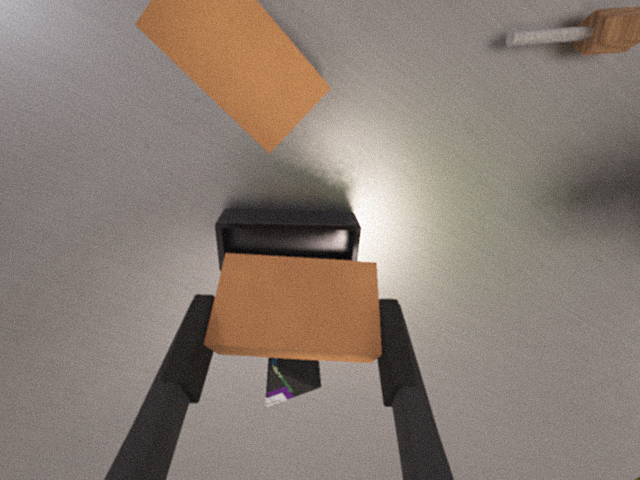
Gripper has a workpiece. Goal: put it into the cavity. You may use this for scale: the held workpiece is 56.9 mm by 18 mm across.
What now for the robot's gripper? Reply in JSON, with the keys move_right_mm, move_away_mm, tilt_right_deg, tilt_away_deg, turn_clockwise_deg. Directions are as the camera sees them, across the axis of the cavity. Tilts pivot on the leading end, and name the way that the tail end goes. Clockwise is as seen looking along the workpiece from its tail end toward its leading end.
{"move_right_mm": -5.1, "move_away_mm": 2.0, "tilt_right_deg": 6, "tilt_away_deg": -34, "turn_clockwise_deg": 2}
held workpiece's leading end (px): (301, 267)
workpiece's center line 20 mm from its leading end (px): (297, 317)
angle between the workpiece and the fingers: 18°
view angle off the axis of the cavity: 28°
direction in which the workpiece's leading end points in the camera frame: [0.05, -0.86, 0.51]
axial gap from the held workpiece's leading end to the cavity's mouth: 19.0 mm
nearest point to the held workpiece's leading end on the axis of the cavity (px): (289, 272)
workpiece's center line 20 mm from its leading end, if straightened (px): (303, 298)
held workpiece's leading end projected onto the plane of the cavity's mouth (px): (300, 245)
